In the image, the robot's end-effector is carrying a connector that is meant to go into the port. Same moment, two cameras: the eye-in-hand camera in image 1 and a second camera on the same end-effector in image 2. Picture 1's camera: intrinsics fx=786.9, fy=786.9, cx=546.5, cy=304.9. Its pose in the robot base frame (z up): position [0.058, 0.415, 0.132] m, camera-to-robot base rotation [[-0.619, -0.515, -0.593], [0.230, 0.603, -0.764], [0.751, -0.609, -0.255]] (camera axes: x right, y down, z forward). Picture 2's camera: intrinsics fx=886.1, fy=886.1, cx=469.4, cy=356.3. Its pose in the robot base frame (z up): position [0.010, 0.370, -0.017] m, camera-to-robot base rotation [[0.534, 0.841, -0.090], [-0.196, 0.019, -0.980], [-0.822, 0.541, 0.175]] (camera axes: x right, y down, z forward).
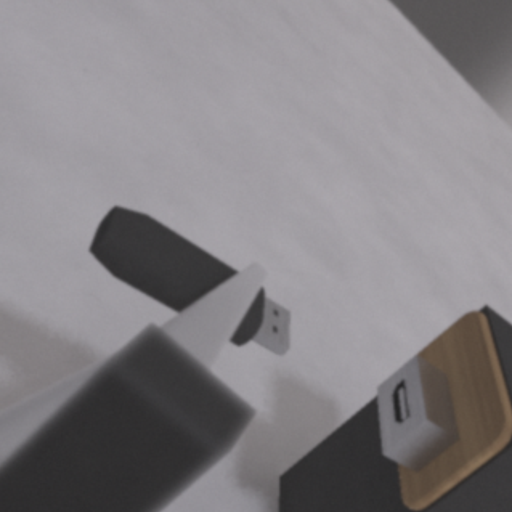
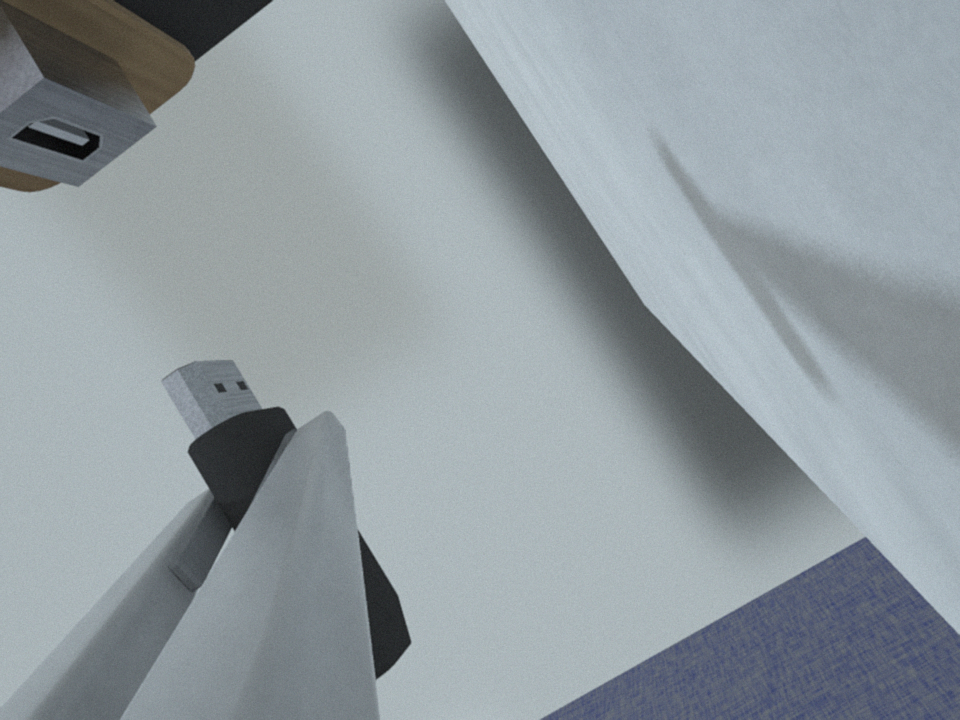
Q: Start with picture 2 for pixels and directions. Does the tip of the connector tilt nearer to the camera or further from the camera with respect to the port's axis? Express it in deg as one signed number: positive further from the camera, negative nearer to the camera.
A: 0
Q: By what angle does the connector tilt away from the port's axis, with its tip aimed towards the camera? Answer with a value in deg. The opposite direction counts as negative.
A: 0
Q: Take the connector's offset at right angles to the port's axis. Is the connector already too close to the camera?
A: Yes
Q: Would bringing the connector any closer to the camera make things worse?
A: Yes
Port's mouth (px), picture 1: (400, 402)
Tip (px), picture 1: (284, 335)
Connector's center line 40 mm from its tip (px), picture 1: (126, 241)
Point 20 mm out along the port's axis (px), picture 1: (342, 367)
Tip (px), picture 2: (201, 368)
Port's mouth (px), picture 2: (63, 138)
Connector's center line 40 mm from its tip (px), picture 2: (360, 632)
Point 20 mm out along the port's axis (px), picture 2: (136, 260)
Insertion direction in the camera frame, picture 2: [-0.53, -0.84, 0.09]
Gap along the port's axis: 37.5 mm
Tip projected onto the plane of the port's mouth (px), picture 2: (61, 135)
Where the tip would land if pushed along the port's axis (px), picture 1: (399, 405)
